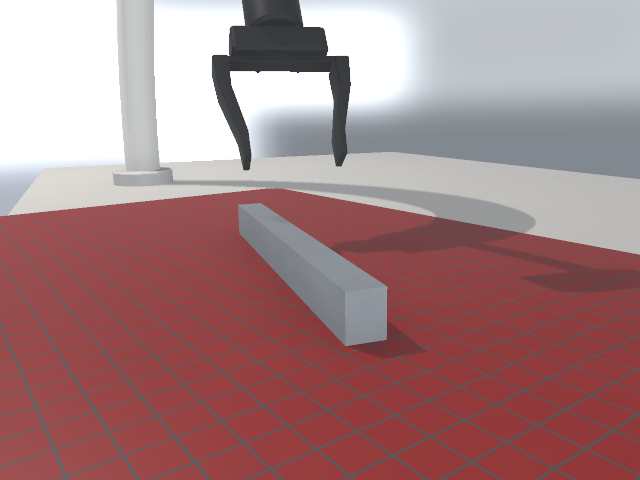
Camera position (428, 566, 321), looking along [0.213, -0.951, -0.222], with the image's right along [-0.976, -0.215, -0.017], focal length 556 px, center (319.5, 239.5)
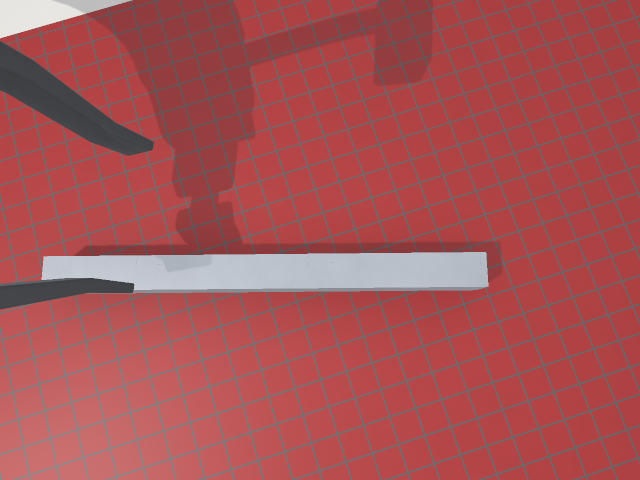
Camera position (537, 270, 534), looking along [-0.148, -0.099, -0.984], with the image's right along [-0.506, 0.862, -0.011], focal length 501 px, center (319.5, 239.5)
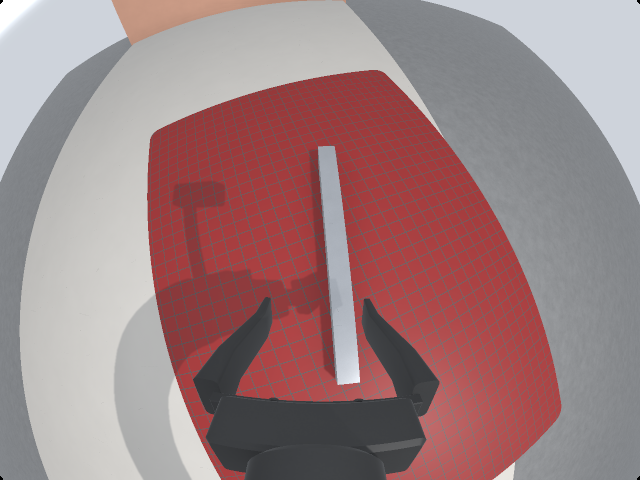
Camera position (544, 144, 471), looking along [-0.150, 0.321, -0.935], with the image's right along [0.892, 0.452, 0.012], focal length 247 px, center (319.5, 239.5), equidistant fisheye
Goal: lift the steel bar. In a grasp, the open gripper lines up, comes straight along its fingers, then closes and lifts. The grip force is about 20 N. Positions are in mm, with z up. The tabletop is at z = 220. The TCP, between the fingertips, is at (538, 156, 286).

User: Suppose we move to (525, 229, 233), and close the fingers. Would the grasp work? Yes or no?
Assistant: Yes

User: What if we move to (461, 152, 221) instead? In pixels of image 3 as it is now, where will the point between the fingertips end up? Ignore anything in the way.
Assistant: (249, 284)

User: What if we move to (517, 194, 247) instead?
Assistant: (315, 268)

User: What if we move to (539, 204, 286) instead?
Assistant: (345, 257)

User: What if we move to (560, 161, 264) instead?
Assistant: (343, 319)

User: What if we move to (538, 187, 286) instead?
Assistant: (335, 275)

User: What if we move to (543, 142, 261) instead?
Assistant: (314, 331)

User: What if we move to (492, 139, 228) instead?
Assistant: (267, 308)

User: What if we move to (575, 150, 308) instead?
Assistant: (363, 341)
